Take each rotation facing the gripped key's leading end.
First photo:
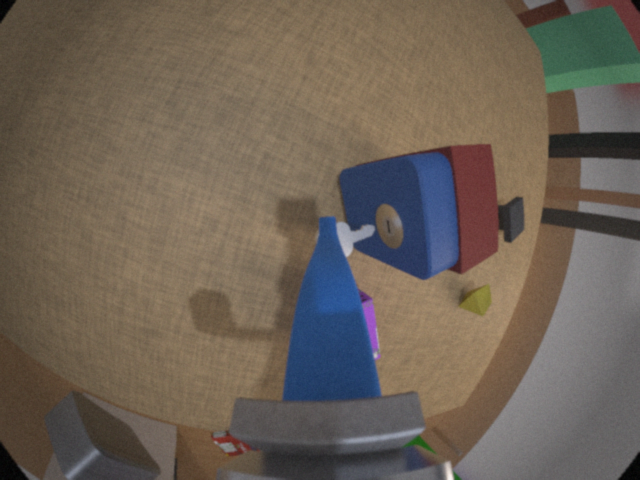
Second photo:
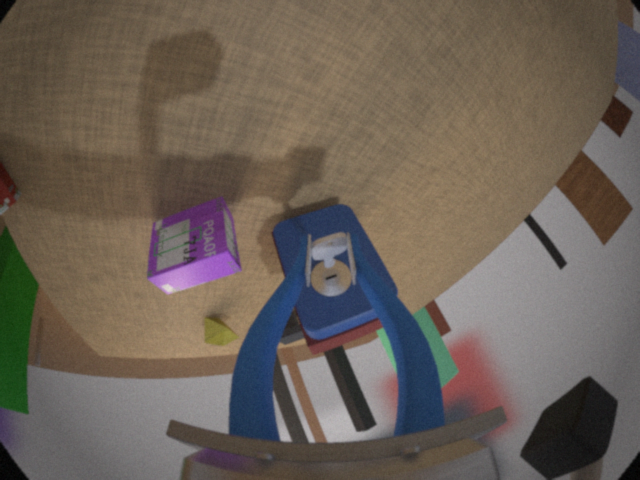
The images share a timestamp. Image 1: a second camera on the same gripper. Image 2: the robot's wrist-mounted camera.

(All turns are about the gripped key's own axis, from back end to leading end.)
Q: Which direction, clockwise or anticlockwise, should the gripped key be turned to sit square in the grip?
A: Anticlockwise

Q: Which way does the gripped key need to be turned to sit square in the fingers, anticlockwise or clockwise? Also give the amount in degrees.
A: 17° anticlockwise
